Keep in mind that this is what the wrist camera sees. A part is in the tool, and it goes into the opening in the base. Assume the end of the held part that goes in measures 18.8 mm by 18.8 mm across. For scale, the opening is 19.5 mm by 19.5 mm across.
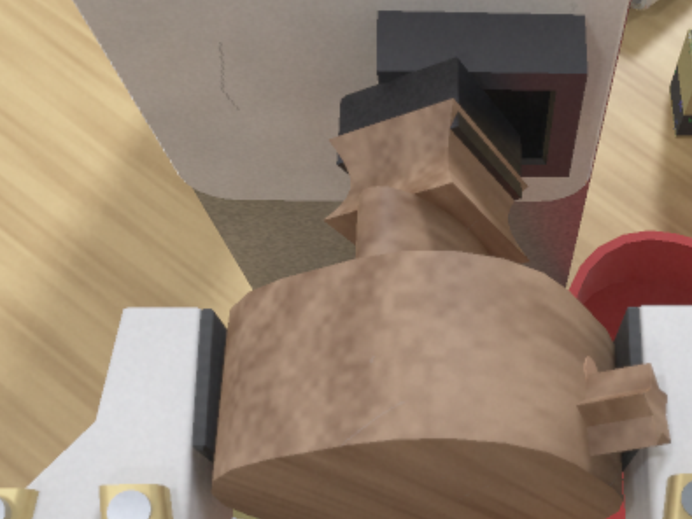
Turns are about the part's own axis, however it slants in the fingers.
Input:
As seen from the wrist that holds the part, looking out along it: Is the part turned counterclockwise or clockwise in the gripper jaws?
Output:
Counterclockwise
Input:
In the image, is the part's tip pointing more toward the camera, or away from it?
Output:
Away
